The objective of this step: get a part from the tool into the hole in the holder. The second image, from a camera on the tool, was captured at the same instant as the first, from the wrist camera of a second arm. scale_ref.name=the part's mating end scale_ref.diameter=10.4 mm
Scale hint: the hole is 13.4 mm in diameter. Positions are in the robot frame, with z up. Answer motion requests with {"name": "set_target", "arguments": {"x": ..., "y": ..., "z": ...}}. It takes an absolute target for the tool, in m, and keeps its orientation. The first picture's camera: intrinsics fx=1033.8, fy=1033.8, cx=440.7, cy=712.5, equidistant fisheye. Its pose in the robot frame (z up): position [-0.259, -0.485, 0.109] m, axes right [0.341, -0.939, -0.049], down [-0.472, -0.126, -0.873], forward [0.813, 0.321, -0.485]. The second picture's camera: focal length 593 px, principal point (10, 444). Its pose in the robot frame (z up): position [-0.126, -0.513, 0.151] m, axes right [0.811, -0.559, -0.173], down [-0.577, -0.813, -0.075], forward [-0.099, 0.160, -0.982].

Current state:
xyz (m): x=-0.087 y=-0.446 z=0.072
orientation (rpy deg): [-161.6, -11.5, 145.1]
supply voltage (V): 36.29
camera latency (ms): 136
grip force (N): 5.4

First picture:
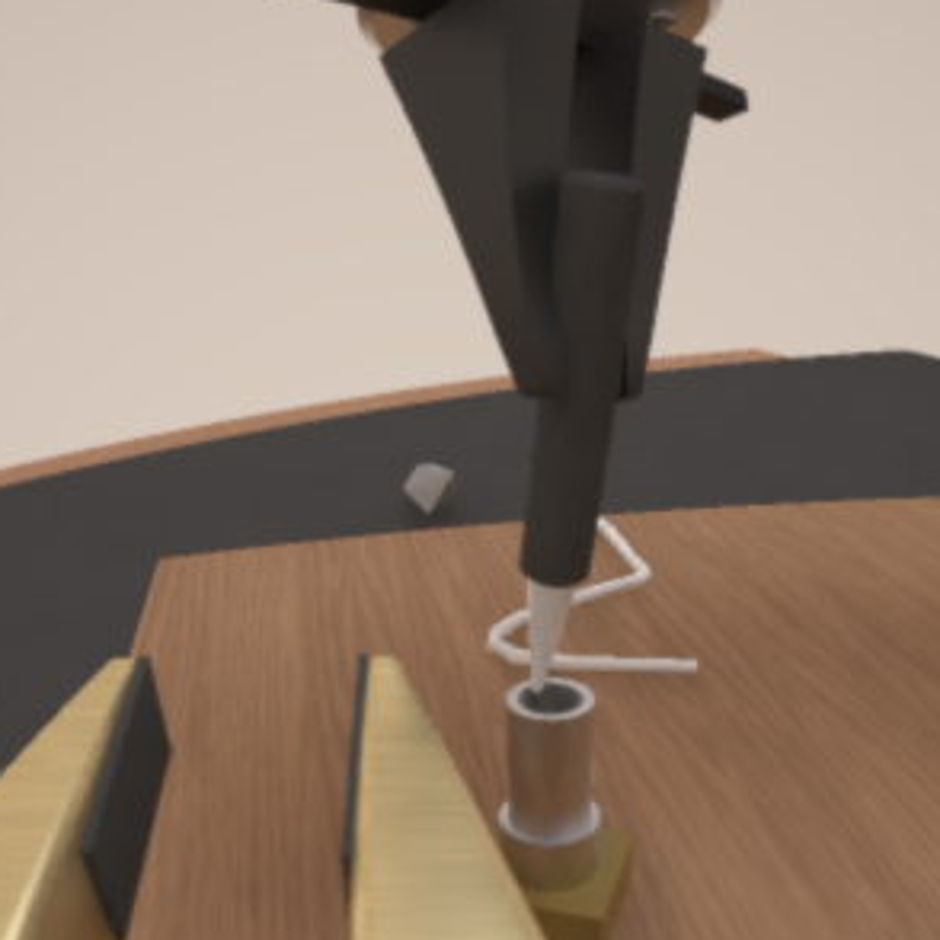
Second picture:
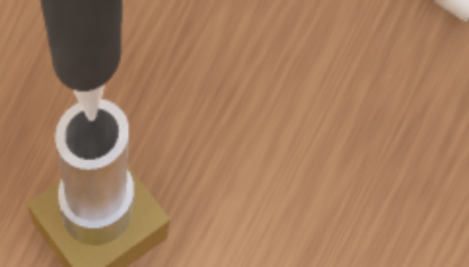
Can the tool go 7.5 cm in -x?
{"name": "set_target", "arguments": {"x": -0.162, "y": -0.446, "z": 0.072}}
